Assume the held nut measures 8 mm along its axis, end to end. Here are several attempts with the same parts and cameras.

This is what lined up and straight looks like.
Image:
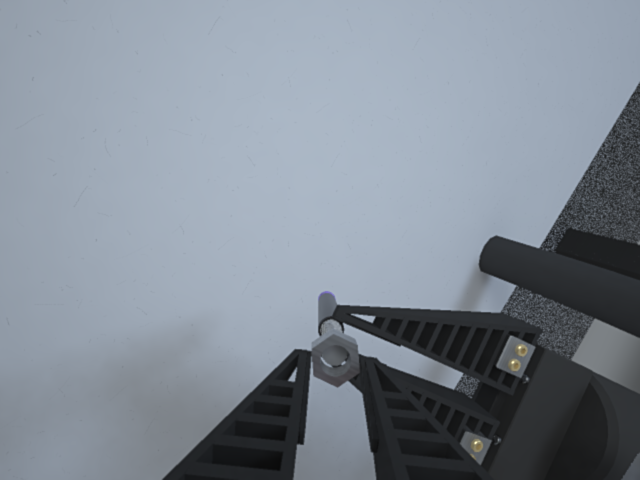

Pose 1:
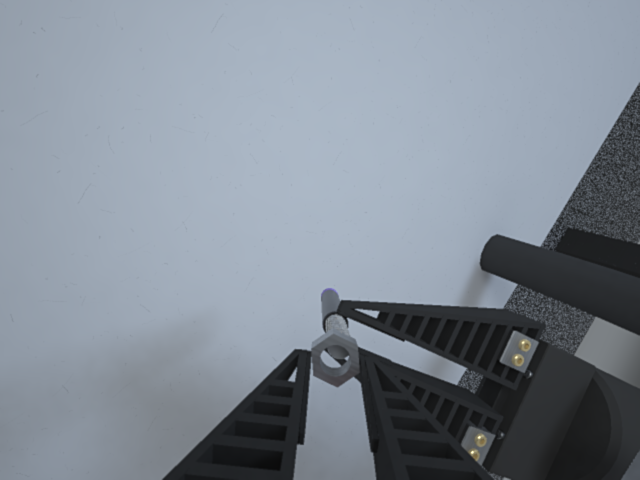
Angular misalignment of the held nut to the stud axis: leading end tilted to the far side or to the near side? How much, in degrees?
far side, 1°

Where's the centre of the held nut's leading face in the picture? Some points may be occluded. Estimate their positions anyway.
x=334, y=353

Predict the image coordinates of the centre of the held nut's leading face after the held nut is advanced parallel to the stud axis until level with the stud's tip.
x=334, y=352

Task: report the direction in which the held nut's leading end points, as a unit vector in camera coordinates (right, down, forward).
[0.01, 0.03, 1.00]

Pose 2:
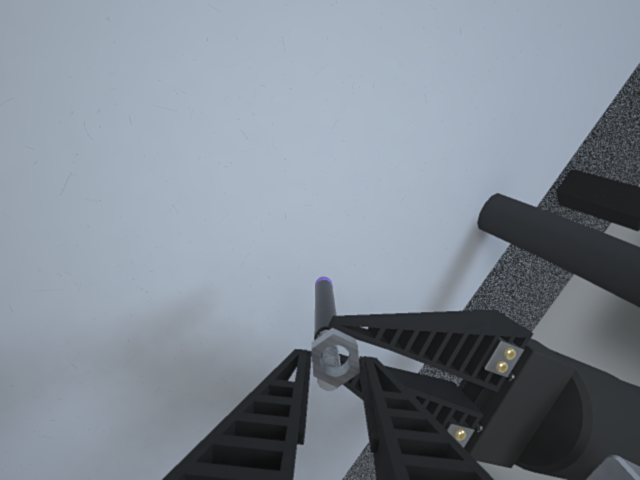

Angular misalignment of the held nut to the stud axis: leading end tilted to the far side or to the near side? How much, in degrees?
far side, 10°

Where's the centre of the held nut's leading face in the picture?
x=334, y=352

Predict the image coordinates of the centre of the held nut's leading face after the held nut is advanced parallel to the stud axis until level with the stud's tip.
x=334, y=349

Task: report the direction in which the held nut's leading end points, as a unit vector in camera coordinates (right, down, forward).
[0.00, 0.02, 1.00]
